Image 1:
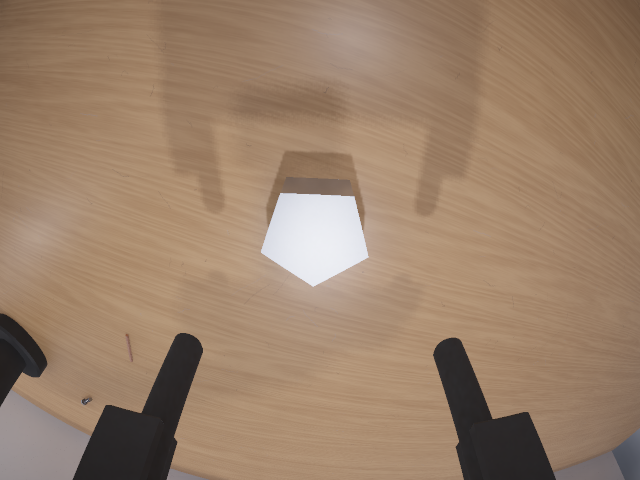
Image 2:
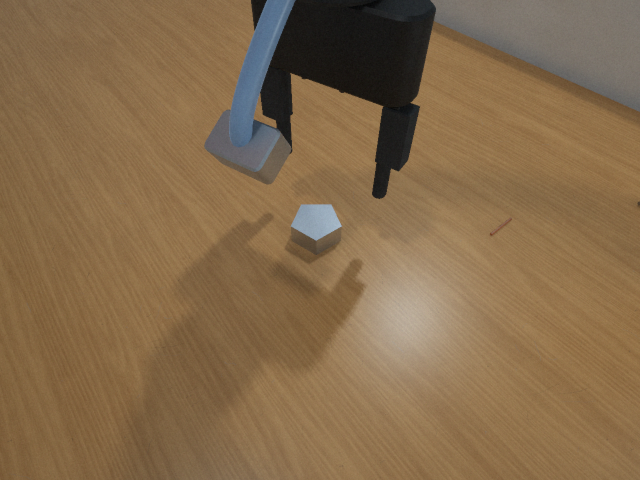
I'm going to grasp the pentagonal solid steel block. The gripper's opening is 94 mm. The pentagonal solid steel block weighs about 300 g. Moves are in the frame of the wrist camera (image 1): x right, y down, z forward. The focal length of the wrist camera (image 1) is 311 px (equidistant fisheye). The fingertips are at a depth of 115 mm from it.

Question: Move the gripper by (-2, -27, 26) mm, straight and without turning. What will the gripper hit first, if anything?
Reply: Nothing

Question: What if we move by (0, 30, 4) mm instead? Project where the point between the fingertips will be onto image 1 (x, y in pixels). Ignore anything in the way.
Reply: (318, 413)

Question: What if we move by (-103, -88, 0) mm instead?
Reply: (98, 145)
